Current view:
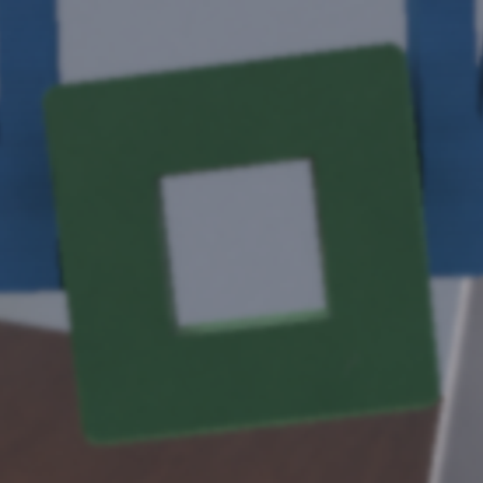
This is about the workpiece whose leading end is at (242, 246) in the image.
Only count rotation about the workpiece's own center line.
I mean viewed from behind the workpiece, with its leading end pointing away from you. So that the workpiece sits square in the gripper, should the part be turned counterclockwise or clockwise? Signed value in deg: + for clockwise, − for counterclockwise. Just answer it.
-5
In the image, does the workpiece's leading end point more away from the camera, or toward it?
toward
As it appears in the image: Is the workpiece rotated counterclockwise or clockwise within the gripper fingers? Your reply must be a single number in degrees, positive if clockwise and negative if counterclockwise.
-5
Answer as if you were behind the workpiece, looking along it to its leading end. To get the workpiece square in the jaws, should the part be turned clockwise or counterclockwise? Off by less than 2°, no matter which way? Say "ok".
counterclockwise
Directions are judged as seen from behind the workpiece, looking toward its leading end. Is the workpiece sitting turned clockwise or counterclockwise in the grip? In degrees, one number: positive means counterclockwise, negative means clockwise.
-5
